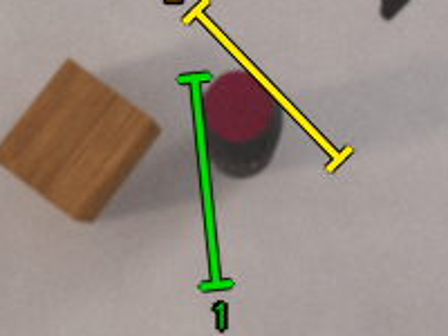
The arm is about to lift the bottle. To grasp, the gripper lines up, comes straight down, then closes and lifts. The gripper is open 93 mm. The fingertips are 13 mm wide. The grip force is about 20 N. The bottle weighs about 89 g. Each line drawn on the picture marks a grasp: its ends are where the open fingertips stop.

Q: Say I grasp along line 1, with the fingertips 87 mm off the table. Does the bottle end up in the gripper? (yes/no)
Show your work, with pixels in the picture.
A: Open fingertips: (194, 78) and (216, 285)
Way in: clear.
The fingers overlap it by 22 mm from their tips.
They only catch its edge, so the first finger pushes it aside.
Answer: no
